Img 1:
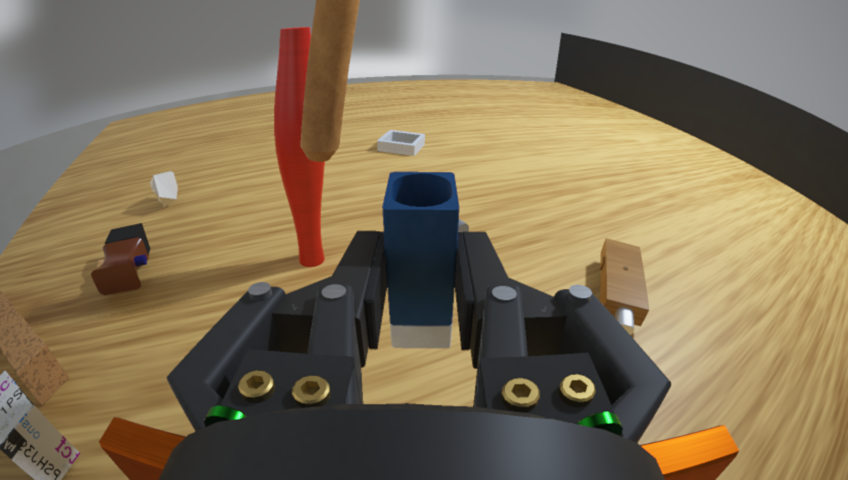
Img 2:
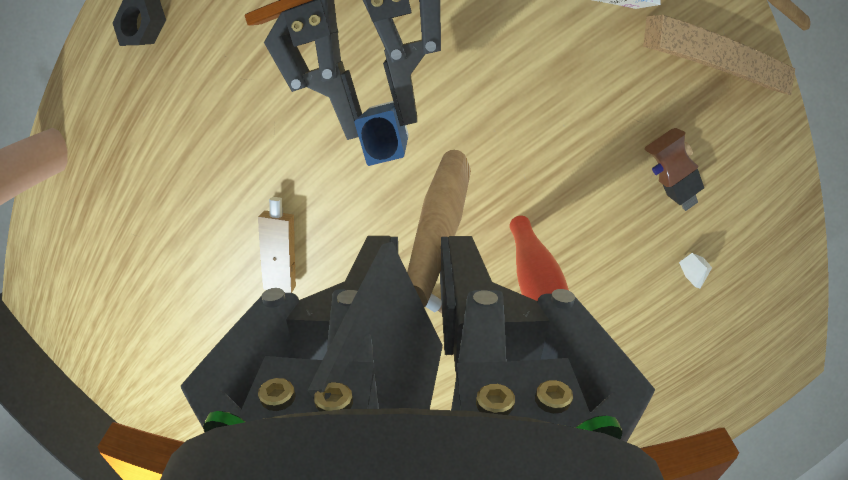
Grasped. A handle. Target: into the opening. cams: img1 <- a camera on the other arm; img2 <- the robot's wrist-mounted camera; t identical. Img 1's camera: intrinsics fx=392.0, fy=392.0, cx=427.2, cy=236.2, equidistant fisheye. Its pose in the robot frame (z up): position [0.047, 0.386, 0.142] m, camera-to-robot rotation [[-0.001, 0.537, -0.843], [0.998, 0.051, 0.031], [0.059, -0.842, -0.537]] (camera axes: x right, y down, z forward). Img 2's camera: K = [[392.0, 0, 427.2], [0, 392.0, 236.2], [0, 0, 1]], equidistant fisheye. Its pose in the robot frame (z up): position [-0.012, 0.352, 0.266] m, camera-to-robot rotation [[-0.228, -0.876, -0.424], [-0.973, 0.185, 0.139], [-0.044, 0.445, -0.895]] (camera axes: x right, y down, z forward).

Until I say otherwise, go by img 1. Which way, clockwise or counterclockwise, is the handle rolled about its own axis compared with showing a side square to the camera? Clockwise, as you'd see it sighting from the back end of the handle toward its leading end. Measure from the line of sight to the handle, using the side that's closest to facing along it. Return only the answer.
clockwise
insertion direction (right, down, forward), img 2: [-0.01, -0.44, 0.90]
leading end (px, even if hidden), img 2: (457, 163)
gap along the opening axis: 2.1 mm
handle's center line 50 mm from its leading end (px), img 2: (441, 213)
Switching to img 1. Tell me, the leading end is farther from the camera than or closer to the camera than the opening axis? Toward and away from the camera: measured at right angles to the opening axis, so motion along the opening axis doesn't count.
farther
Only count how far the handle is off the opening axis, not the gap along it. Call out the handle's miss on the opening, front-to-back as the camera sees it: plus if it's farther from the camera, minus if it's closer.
+22.9 mm
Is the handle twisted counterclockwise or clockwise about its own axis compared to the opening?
counterclockwise
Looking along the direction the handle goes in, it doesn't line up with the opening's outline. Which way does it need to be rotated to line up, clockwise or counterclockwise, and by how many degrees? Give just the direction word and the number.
clockwise 8
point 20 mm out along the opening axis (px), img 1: (421, 109)
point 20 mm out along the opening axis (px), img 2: (373, 149)
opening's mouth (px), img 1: (421, 188)
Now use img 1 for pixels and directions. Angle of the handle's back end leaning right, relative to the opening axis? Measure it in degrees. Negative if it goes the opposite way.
10
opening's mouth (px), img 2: (379, 138)
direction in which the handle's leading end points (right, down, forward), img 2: [0.17, -0.48, 0.86]
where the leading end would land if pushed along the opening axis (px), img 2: (456, 162)
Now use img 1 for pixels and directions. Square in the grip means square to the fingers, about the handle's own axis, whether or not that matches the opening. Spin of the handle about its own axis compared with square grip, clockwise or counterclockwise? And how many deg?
counterclockwise, 22 degrees
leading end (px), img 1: (319, 156)
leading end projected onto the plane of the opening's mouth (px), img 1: (320, 162)
